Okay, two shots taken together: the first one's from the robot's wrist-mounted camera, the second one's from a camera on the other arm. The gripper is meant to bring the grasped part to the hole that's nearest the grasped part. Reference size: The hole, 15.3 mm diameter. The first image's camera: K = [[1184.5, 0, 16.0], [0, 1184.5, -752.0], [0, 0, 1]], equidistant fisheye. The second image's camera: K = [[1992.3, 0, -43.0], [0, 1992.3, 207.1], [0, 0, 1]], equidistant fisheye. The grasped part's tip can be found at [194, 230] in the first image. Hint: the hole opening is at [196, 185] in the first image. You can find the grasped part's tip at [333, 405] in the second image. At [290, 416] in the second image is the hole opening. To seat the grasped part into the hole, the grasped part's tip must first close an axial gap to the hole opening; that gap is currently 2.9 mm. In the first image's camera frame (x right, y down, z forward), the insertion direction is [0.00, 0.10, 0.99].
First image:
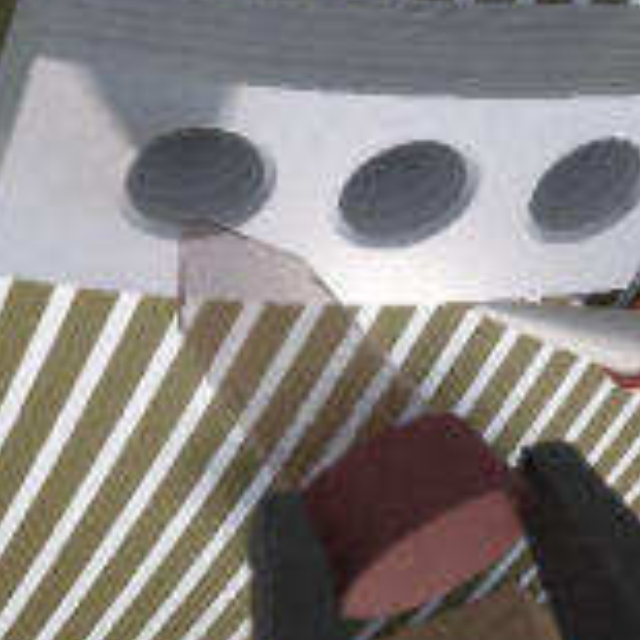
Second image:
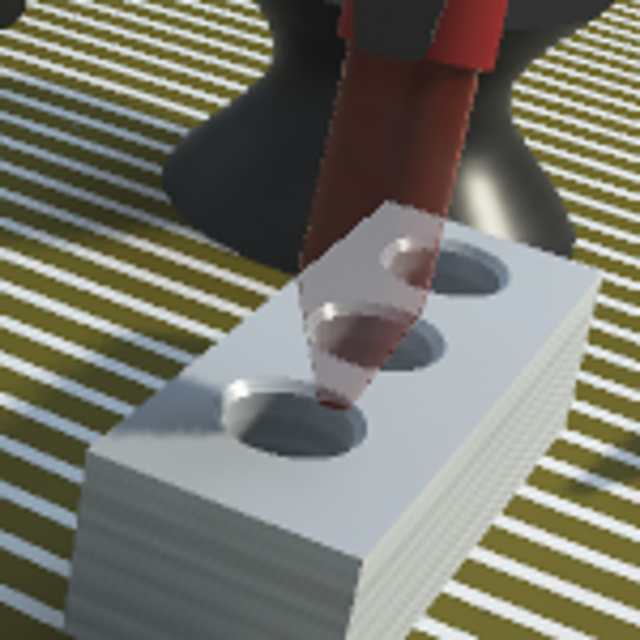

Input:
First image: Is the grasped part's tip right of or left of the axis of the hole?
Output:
Left
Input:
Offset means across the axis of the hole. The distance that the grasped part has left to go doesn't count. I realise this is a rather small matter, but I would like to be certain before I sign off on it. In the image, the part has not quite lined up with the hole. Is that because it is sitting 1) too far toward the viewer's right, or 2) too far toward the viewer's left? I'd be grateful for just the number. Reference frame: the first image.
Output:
2
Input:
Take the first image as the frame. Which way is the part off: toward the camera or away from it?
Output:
Away from the camera, 4.4 mm.
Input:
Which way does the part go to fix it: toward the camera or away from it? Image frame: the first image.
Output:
Toward the camera, 4.4 mm.
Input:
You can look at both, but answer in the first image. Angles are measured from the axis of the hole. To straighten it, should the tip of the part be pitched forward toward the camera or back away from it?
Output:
The tip should be pitched back away from the camera.
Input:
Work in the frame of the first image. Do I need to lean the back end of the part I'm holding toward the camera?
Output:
Yes.
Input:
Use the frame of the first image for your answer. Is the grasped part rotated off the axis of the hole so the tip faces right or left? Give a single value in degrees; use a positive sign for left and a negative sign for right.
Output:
+15
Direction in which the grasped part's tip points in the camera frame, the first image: [-0.28, 0.08, 0.96]
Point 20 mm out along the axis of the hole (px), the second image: [318, 259]
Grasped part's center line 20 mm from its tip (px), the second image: [374, 233]
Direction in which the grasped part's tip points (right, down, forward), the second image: [-0.19, 0.97, 0.18]
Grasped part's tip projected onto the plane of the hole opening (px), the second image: [329, 427]
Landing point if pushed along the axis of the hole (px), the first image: [191, 214]
